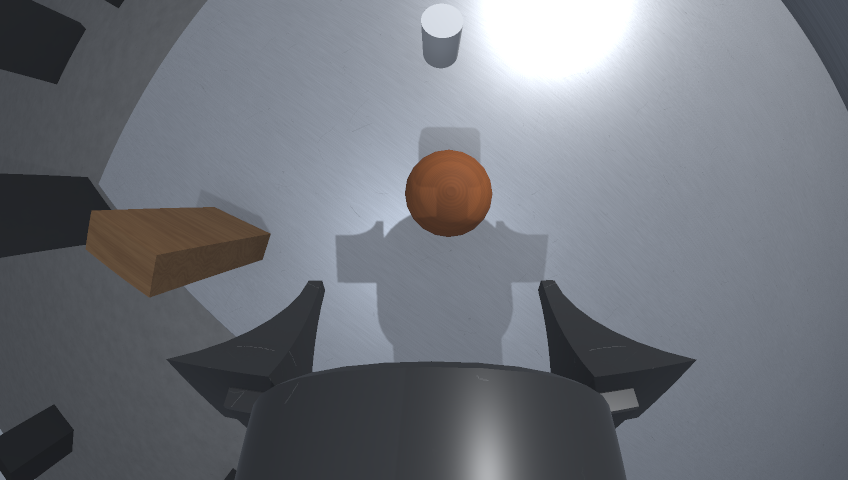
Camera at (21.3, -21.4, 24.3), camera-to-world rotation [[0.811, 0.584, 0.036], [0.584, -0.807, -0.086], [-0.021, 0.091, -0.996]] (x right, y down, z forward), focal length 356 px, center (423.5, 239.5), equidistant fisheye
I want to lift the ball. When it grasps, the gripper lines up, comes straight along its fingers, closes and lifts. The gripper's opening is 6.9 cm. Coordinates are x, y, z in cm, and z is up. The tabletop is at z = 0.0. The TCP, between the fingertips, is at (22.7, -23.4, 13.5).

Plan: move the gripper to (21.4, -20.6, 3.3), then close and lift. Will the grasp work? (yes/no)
yes

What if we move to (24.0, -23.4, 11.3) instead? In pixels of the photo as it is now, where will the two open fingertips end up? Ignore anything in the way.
(367, 292) and (547, 291)

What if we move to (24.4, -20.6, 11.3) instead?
(419, 238) and (594, 238)

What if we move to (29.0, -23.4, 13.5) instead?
(479, 390) and (652, 372)

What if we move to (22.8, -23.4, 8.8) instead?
(355, 263) and (509, 262)
